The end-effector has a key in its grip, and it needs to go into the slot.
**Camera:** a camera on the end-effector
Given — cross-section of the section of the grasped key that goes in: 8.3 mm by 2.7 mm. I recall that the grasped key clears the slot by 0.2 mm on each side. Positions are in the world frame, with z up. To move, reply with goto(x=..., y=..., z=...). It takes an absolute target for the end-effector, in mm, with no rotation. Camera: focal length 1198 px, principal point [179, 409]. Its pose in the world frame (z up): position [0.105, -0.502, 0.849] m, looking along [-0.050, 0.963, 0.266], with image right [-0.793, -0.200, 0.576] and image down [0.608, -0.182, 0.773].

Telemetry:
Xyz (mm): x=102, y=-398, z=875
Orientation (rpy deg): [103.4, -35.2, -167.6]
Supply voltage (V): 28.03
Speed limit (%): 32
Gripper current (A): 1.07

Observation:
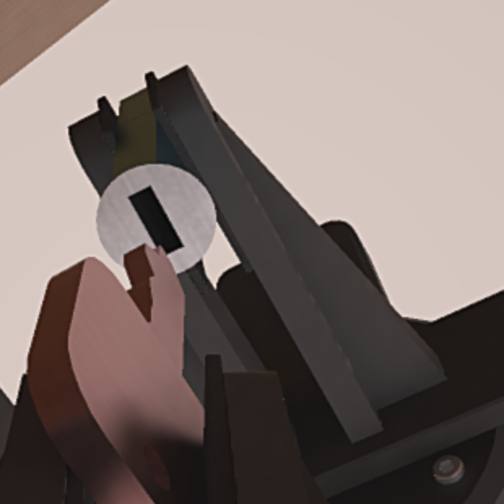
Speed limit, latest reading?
32%
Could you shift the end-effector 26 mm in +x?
goto(x=128, y=-398, z=875)
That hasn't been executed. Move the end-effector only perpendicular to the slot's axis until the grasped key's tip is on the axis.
goto(x=102, y=-398, z=875)
